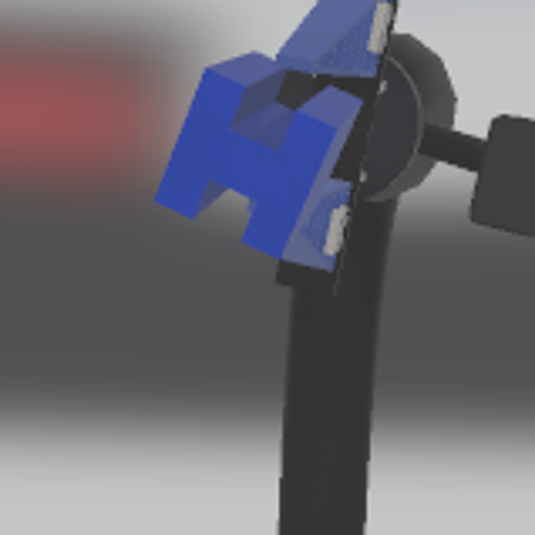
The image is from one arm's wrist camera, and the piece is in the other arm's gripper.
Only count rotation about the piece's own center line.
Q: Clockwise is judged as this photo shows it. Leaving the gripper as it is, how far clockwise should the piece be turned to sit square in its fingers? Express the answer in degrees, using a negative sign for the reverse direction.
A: -13
